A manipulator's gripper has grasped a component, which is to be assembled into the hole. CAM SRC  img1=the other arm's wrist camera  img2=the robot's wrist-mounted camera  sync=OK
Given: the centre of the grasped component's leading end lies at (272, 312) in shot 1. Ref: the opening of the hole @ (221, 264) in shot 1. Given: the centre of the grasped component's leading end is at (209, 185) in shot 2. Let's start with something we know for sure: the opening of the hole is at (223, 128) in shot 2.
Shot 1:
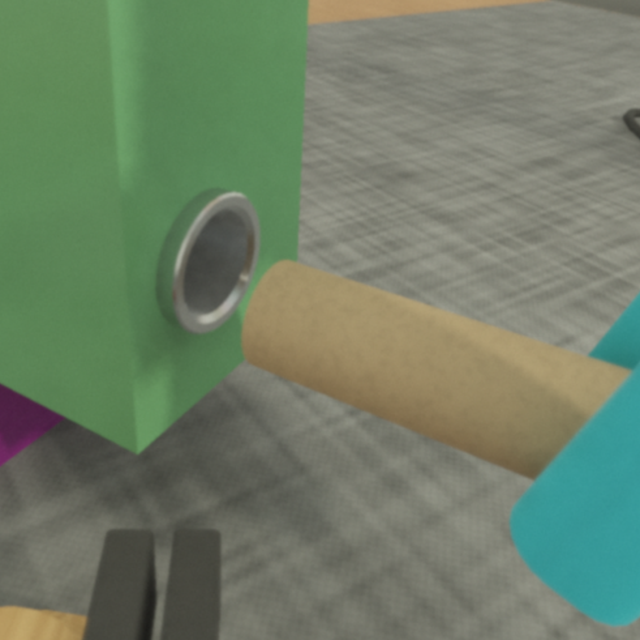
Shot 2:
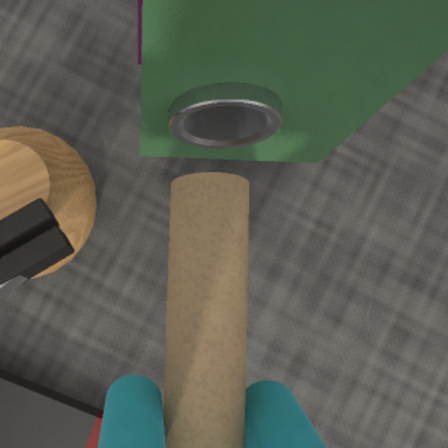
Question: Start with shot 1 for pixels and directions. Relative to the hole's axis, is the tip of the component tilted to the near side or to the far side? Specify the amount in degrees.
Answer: 0°
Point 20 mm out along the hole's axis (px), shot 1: (319, 298)
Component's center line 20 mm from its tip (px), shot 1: (380, 352)
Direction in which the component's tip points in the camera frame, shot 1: [-0.85, -0.25, 0.46]
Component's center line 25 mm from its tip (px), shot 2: (206, 288)
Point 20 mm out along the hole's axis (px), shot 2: (221, 211)
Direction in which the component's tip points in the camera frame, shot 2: [0.04, -1.00, 0.09]
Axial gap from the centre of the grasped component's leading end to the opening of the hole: 12.4 mm
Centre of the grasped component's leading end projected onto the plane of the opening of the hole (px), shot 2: (210, 135)
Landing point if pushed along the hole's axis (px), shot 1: (213, 291)
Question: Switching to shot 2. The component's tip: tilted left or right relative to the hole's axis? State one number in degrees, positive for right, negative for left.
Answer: 0
